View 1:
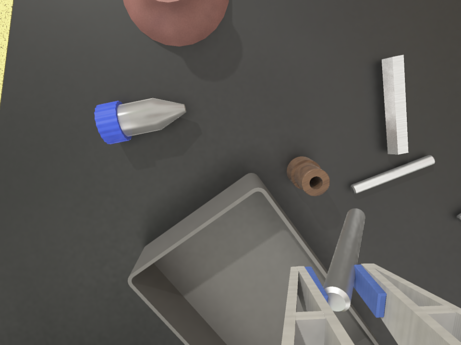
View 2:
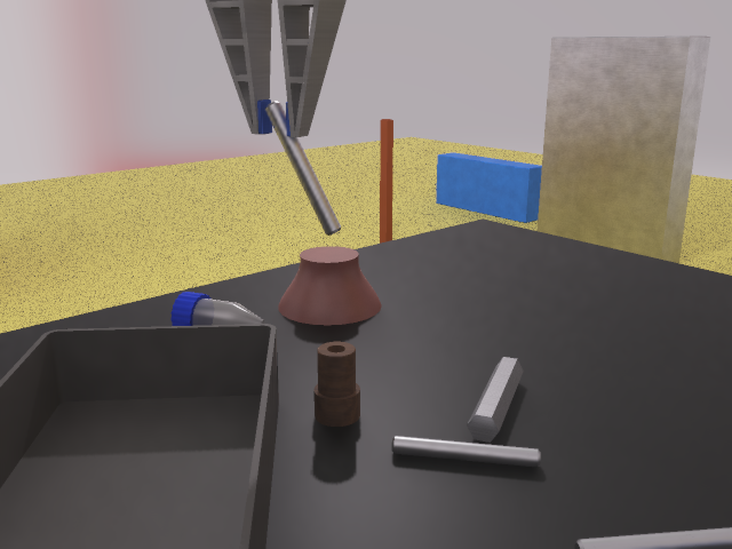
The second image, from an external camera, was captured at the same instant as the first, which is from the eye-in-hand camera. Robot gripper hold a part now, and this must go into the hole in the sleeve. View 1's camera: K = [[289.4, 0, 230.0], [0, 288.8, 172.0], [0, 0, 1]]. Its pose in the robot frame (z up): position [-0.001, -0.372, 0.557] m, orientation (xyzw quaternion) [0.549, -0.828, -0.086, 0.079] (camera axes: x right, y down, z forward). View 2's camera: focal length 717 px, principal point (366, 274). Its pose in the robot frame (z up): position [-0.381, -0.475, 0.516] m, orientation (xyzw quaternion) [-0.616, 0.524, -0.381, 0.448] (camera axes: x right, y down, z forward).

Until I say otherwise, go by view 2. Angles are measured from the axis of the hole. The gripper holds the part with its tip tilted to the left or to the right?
The tip is tilted to the right.
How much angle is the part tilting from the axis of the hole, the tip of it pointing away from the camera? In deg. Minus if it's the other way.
-16
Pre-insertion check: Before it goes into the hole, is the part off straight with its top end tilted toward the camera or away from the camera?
Its top end is tilted 16° away from the camera.
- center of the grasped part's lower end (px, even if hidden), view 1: (356, 215)
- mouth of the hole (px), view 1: (316, 182)
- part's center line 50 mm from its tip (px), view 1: (341, 273)
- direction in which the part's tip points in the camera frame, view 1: [0.46, -0.24, 0.85]
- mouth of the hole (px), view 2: (336, 348)
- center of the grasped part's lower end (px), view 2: (334, 233)
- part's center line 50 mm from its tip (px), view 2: (285, 133)
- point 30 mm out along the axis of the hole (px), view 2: (335, 289)
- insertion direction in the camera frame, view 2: [0.00, 0.95, 0.31]
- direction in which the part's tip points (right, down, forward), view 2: [0.44, 0.90, 0.05]
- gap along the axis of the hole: 57.2 mm
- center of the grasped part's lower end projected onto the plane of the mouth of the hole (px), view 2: (336, 348)
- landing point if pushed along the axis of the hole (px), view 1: (315, 182)
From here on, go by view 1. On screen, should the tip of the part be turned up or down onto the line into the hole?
down
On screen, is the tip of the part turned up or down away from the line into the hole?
up
